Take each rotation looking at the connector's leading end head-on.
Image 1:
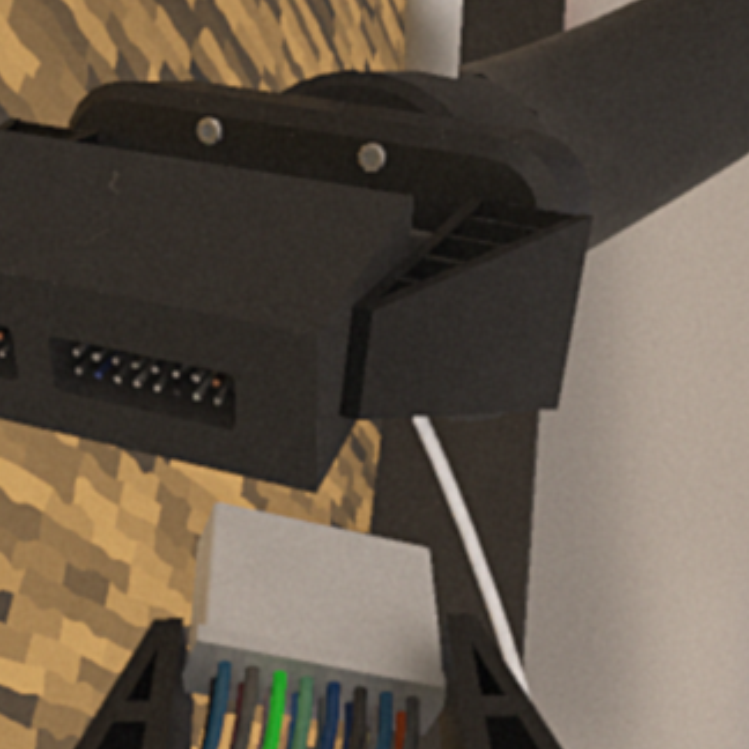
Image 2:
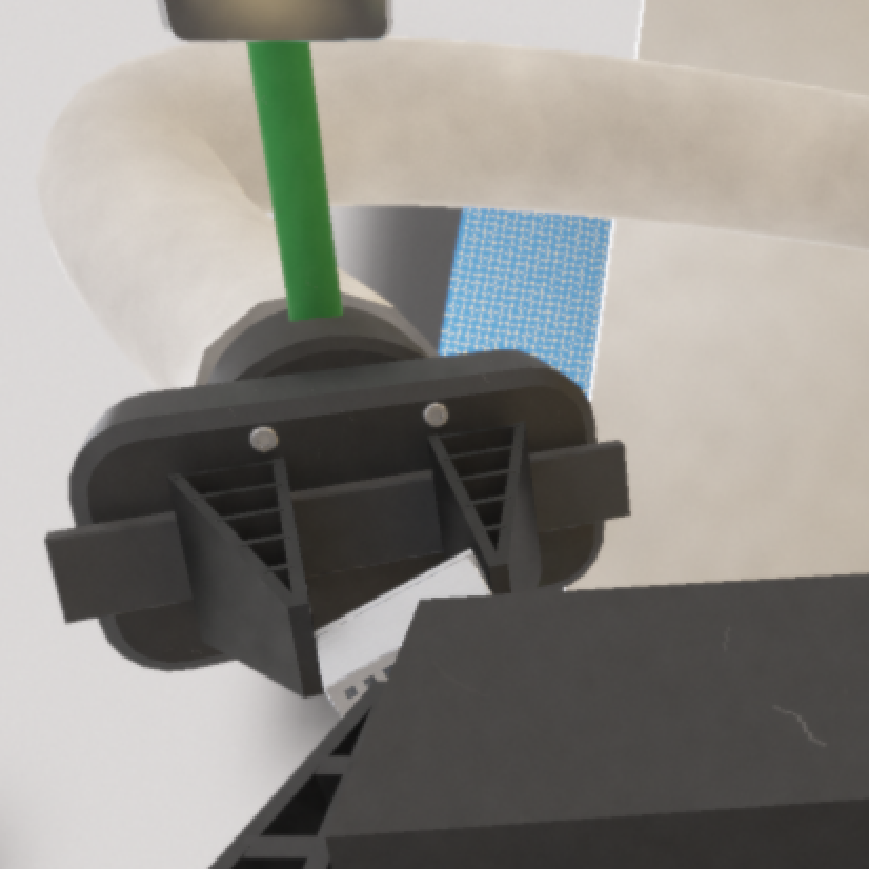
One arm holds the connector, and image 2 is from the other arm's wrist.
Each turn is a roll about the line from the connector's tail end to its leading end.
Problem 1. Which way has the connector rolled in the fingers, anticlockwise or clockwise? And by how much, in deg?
19° anticlockwise
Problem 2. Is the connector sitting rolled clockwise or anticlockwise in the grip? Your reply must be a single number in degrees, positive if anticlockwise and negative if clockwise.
19
